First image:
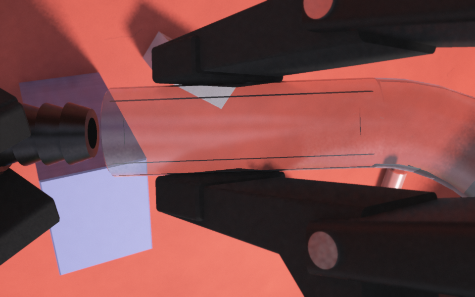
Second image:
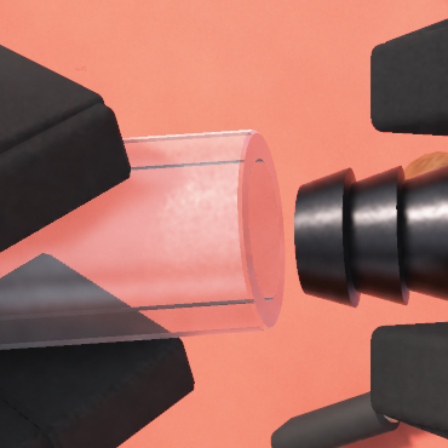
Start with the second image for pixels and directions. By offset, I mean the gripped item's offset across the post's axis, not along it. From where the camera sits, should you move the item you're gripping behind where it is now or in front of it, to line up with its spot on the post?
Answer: In front
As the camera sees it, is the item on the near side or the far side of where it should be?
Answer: the far side
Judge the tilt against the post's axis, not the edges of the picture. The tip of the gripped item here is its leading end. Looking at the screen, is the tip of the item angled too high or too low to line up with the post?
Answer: Too high
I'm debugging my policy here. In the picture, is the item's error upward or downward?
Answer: Upward
